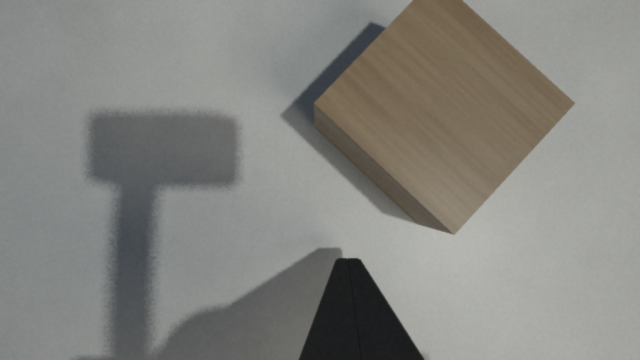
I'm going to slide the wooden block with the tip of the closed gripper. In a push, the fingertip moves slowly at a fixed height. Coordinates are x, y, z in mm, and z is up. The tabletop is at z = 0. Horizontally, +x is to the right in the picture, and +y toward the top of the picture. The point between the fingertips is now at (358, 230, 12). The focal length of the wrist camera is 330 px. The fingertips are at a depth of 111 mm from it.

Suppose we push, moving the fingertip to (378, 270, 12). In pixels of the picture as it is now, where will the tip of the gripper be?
(403, 146)

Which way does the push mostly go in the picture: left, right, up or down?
up

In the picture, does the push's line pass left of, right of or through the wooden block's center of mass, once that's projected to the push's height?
Through it

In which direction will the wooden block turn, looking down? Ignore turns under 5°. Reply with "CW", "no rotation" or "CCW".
no rotation

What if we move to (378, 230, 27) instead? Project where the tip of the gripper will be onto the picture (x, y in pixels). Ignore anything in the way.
(419, 273)
